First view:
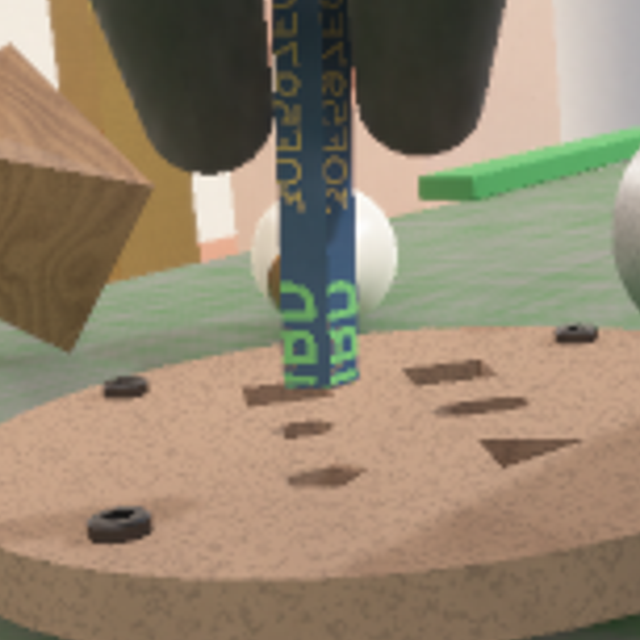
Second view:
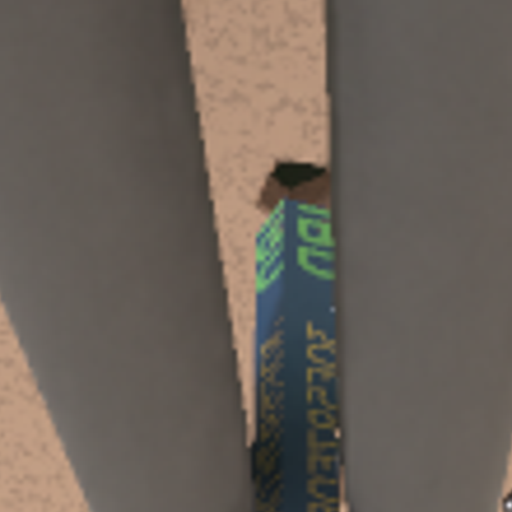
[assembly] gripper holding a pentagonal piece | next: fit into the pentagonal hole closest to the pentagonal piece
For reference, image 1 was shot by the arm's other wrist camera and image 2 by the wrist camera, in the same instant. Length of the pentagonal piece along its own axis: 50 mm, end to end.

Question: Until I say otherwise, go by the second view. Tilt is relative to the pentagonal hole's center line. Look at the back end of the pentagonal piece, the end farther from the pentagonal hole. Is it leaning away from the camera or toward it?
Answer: Away
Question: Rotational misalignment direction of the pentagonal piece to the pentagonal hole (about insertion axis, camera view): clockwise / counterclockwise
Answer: clockwise
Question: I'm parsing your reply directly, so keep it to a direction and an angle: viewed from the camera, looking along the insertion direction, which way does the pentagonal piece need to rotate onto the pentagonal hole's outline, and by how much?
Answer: counterclockwise 6°
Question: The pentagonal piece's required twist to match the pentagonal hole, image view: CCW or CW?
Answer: CCW
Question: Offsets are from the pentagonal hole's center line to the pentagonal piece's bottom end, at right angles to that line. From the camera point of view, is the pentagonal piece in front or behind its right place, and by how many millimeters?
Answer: In front, 3.2 mm
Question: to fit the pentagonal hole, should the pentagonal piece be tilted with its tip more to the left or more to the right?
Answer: left
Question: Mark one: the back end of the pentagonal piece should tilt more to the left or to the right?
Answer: right
